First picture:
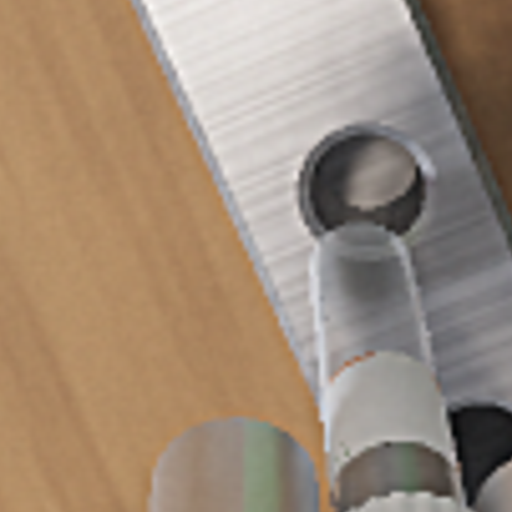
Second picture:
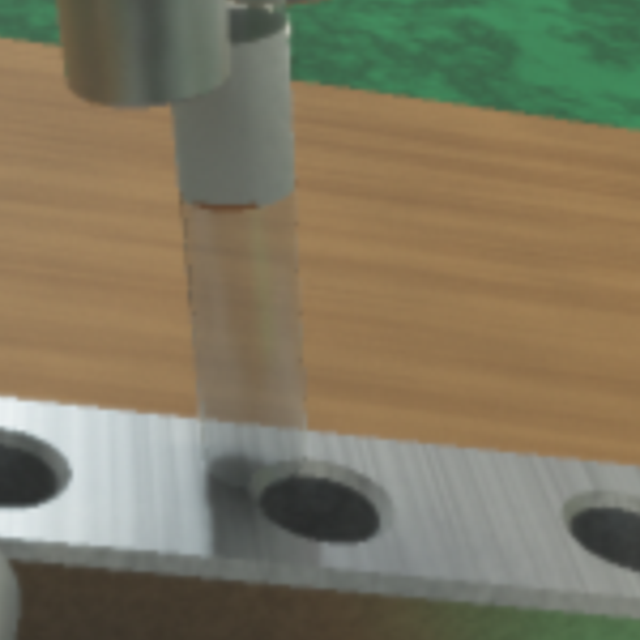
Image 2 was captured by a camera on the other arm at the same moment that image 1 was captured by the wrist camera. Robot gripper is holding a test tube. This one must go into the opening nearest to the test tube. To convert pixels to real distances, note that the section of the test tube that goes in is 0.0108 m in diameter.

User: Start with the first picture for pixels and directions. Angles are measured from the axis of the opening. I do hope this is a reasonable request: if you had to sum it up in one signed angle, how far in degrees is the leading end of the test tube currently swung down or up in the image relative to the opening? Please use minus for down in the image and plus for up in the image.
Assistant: +13°
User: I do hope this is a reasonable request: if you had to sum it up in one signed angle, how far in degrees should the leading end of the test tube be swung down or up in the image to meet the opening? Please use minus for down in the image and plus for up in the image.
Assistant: -13°
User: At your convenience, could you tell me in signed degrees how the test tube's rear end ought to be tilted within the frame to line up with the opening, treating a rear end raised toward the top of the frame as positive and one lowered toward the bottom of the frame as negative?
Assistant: +13°
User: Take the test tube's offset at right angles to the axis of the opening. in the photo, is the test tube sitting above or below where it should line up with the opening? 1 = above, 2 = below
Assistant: 2
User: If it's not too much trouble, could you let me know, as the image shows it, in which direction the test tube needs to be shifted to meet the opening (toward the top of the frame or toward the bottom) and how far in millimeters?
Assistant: Toward the top of the frame, 8 mm
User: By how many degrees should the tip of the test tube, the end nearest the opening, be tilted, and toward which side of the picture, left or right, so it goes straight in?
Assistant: 5° to the right
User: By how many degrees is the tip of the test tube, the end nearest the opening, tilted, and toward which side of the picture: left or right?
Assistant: 5° to the left
